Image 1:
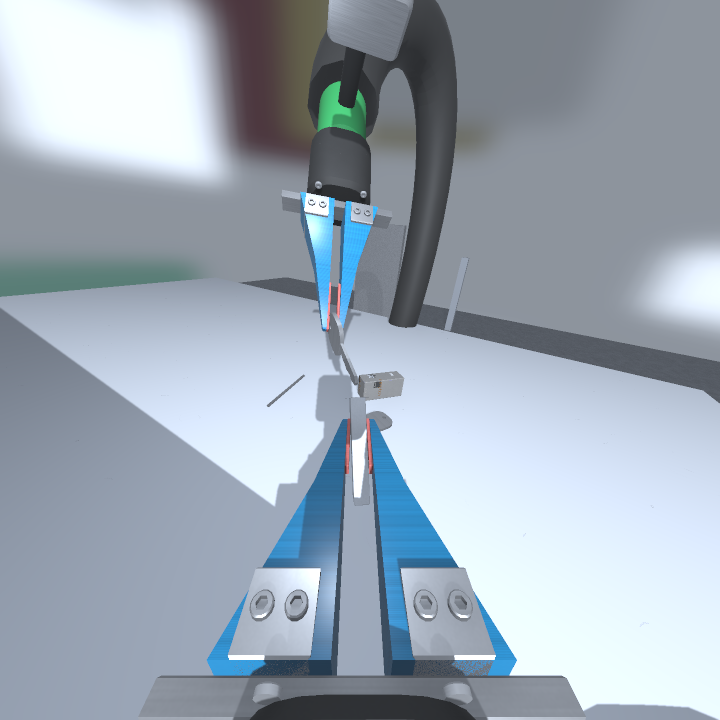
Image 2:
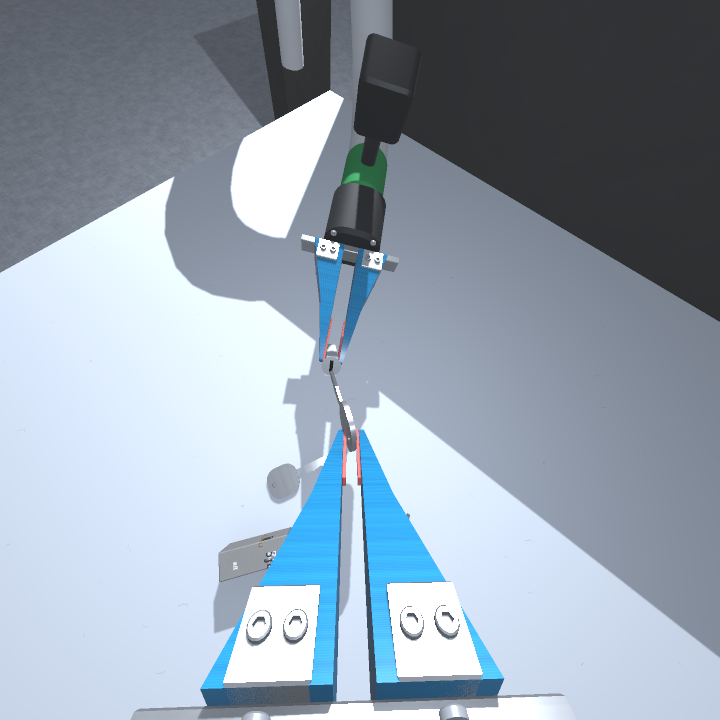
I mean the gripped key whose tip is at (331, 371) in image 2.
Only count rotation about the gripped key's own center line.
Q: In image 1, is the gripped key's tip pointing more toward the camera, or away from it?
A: toward
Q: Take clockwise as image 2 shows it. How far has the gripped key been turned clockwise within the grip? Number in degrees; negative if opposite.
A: 3
